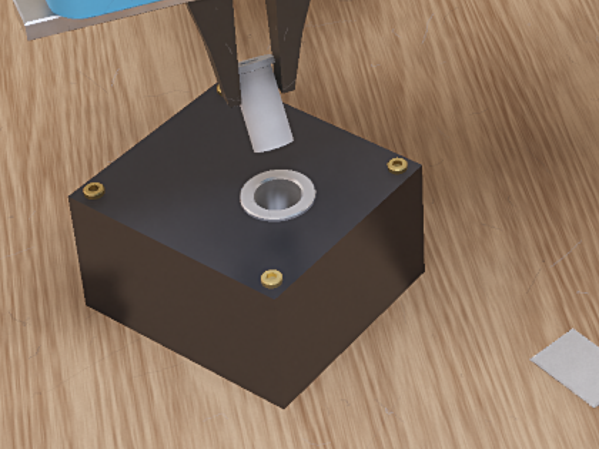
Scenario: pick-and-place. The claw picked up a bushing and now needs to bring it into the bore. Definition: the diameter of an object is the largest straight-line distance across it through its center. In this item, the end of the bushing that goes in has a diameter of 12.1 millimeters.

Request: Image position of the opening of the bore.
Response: (277, 193)
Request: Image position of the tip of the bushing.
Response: (273, 145)
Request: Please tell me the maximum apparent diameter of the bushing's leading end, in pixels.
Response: 41 px
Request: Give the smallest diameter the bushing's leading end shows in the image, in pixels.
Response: 6 px
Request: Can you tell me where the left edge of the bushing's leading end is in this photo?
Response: (254, 151)
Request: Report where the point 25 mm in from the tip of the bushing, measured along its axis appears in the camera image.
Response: (250, 66)
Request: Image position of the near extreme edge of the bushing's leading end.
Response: (271, 149)
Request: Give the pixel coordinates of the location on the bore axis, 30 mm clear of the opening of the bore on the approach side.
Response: (271, 117)
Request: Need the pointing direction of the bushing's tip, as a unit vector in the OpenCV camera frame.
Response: [0.26, 0.96, 0.12]
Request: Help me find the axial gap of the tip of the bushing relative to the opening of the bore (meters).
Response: 0.0188 m
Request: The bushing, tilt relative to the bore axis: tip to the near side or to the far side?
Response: near side
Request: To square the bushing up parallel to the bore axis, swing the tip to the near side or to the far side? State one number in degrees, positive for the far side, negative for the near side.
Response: 32
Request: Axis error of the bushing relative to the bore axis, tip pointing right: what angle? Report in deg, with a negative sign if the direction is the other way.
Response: 12
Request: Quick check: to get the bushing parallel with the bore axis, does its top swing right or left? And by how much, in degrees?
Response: right, 12°
